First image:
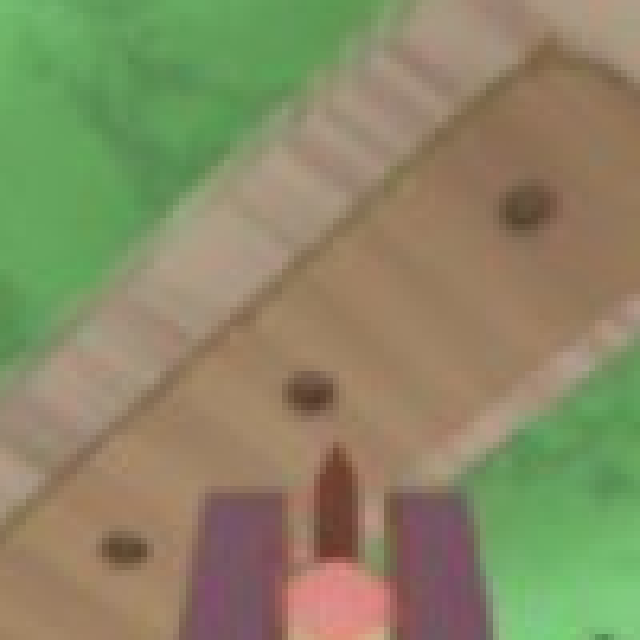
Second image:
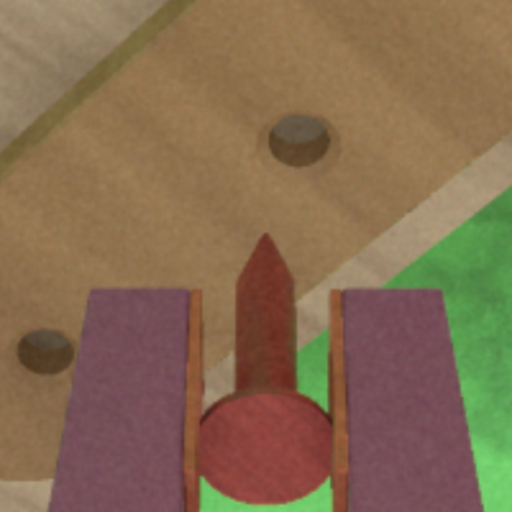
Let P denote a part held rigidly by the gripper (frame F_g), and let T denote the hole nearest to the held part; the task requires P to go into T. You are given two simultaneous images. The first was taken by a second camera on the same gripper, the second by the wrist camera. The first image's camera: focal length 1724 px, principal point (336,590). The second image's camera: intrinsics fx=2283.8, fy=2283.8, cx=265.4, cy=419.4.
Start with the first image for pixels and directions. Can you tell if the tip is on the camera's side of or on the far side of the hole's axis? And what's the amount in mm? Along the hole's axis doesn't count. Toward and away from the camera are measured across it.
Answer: Camera's side, 1.2 mm
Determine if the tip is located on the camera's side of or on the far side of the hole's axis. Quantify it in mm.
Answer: Camera's side, 1.2 mm
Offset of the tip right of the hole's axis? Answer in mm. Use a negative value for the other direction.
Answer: 2.9
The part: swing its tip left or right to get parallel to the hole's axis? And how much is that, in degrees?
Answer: 0 degrees
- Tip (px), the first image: (337,444)
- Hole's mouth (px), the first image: (312,395)
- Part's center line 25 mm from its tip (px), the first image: (337,587)
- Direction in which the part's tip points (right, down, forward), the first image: [0.00, -0.63, 0.78]
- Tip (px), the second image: (265,236)
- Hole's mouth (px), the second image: (299,147)
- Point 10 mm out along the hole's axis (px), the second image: (300,211)
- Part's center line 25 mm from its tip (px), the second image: (265,426)
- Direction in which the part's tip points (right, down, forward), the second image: [0.00, -0.63, 0.78]
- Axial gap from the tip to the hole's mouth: 11.9 mm
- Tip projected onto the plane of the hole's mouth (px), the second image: (265,158)
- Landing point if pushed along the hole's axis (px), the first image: (337,386)
